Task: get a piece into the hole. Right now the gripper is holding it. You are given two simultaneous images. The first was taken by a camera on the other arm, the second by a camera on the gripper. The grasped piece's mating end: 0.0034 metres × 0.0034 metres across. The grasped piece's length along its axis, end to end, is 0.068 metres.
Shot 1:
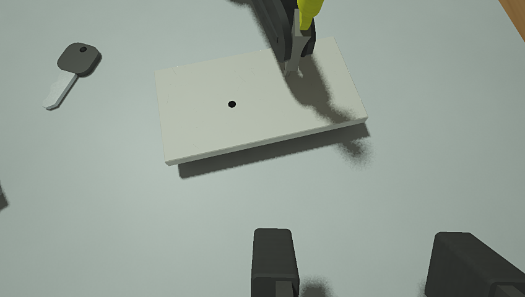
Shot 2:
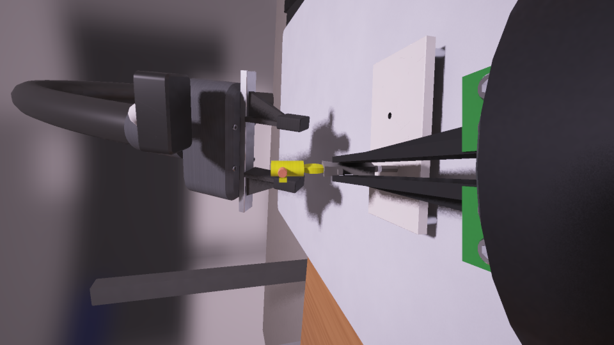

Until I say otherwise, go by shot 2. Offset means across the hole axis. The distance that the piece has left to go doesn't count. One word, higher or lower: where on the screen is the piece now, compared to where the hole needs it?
lower
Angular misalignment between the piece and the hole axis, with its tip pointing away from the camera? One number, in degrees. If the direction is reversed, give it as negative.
-11
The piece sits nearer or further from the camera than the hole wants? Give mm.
Nearer, 11.4 mm.
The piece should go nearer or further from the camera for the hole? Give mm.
Further, 11.4 mm.
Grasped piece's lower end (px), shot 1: (286, 73)
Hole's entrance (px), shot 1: (232, 104)
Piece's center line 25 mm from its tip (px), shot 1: (295, 46)
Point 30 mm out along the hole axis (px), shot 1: (223, 63)
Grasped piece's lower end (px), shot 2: (396, 168)
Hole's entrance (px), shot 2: (389, 115)
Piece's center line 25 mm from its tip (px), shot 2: (351, 168)
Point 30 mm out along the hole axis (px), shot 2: (341, 112)
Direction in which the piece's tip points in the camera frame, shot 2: [1.00, 0.00, 0.09]
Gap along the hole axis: 0.8 mm
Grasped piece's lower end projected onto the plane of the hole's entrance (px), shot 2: (398, 168)
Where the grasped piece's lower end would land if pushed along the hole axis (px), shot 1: (286, 74)
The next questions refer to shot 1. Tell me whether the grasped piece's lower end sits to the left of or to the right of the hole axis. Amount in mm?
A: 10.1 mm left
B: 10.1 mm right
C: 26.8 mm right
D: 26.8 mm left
C
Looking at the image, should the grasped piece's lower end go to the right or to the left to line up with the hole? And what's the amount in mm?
26.8 mm left
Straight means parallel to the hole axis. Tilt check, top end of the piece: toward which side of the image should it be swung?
Left
